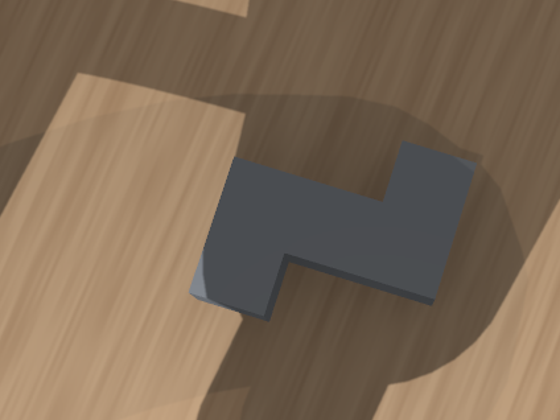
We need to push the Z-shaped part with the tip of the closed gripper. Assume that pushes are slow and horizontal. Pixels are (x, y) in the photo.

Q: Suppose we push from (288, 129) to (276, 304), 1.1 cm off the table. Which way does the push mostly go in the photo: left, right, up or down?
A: down

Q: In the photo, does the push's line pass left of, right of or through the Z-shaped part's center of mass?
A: Left of it

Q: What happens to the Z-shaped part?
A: It slides, and turns counterclockwise by about 55° (seen from above).
